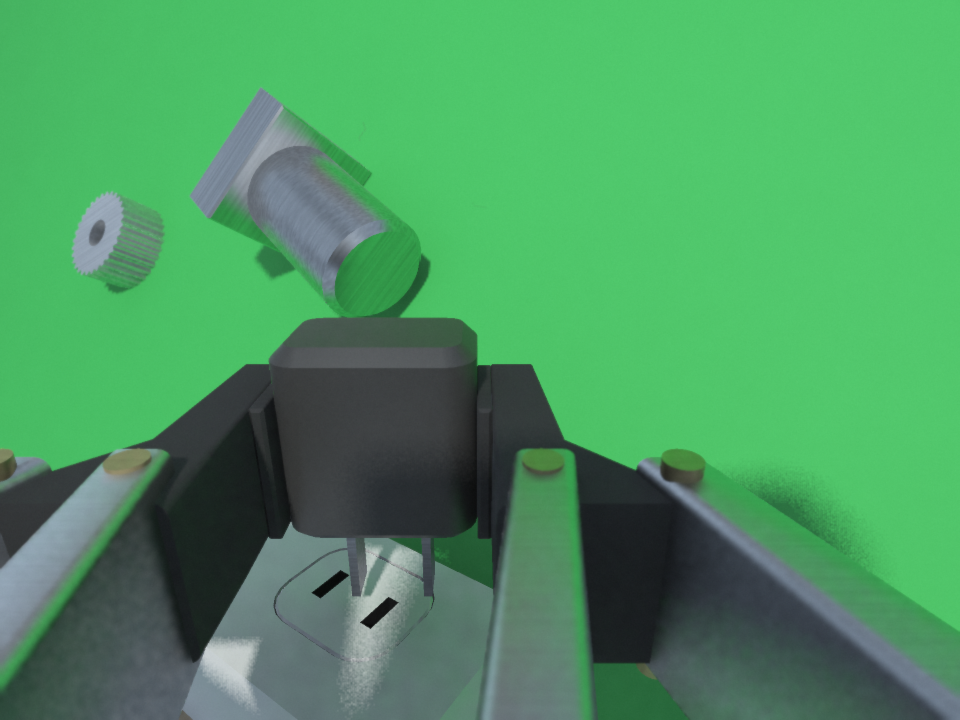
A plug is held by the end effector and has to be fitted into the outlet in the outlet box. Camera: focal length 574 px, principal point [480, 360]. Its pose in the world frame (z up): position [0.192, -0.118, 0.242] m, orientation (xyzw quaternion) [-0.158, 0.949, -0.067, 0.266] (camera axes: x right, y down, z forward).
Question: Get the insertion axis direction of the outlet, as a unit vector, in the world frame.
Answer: [-0.06, 0.86, -0.50]
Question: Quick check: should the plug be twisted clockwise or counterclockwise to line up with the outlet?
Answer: clockwise
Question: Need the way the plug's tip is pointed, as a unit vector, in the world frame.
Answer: [-0.06, 0.86, -0.50]
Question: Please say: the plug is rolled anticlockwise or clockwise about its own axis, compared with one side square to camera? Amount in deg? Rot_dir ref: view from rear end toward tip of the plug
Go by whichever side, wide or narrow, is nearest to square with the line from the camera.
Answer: Clockwise, 10.6°
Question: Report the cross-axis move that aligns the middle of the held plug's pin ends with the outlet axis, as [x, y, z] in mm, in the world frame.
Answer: [6.7, 2.4, 3.3]
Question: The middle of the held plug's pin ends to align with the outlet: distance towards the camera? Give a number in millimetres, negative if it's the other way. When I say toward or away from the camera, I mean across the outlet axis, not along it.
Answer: -2
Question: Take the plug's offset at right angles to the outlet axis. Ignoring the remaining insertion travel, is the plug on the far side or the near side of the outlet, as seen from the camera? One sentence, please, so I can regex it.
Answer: It is on the near side.
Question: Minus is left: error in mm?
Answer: 7 mm
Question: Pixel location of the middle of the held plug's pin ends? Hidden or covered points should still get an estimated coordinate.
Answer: [394, 585]
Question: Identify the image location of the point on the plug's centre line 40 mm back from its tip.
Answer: [381, 383]
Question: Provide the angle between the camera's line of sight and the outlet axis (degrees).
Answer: 47.6°
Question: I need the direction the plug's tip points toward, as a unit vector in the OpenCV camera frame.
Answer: [0.00, 0.93, 0.36]
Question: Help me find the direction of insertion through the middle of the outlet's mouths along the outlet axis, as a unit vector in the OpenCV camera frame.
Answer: [0.00, 0.93, 0.36]
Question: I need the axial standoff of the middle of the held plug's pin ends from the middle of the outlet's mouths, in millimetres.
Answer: 4 mm
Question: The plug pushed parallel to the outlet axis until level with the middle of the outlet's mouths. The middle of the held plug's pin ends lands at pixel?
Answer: [395, 600]
